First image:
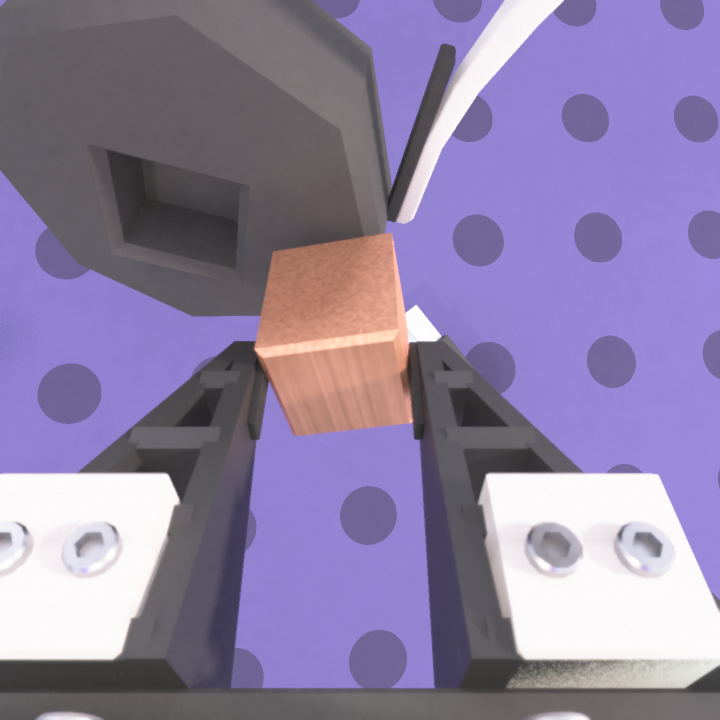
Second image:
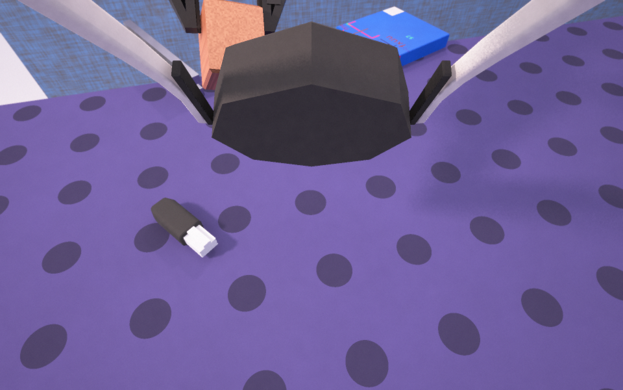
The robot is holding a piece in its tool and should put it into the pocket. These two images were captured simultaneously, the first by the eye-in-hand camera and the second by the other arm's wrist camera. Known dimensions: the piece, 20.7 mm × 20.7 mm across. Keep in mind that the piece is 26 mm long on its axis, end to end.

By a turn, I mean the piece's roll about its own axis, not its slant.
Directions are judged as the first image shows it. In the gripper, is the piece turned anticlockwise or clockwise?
anticlockwise
